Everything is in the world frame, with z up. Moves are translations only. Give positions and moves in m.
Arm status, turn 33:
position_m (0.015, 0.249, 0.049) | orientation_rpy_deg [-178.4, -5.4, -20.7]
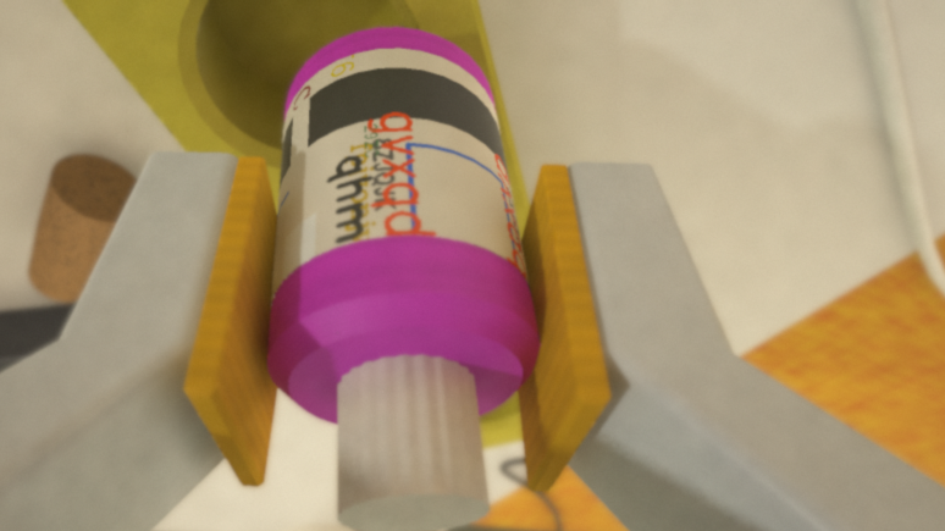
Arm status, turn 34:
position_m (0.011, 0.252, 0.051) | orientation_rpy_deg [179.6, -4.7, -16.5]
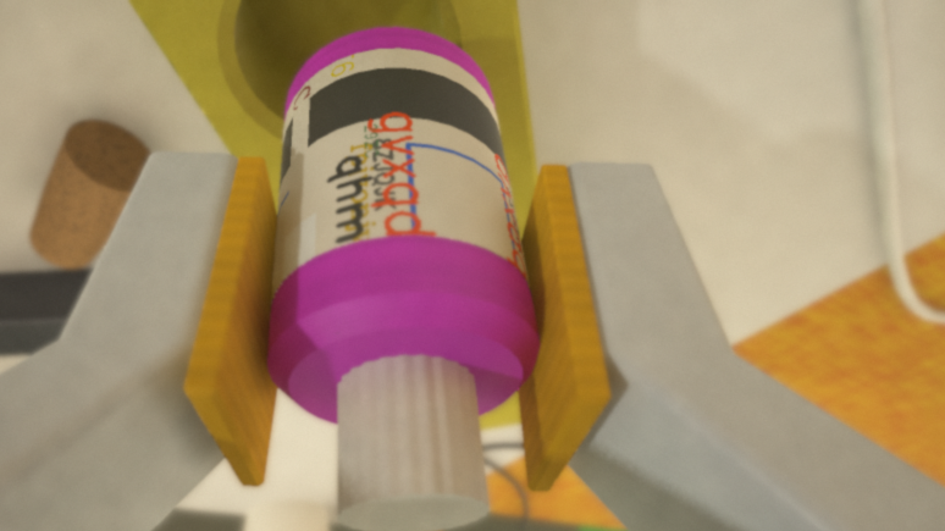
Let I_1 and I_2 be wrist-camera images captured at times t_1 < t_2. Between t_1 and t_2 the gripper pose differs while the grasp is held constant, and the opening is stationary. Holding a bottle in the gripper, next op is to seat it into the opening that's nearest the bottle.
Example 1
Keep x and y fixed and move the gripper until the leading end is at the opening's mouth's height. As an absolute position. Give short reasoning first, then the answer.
Now at (0.011, 0.252, 0.051)
Move by (0.000, 0.000, -0.009)
x: 0.011 + 0.000 = 0.011
y: 0.252 + 0.000 = 0.252
z: 0.051 - 0.009 = 0.042
Answer: (0.011, 0.252, 0.042)

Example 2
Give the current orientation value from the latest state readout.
[179.6, -4.7, -16.5]

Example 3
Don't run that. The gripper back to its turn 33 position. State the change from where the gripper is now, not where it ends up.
(0.004, -0.003, -0.002)
